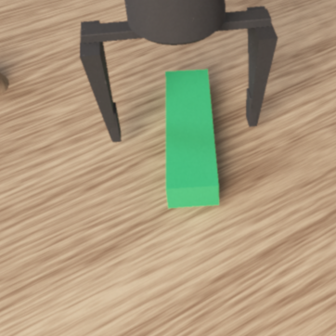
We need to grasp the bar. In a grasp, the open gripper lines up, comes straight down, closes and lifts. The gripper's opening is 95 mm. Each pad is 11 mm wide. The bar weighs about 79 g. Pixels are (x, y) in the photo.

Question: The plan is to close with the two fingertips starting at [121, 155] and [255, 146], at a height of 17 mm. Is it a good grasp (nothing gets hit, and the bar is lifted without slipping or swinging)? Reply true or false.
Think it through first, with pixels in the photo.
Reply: Way in: clear.
The fingers overlap it by 3 mm from their tips.
Width at the pads: 34 mm
Once gripped, the pads press on it head-on.
Weight: about 79 g
Center of mass: [189, 132], 28 mm horizontally from the middle of where it's gripped
The pads can hold that.
Answer: true
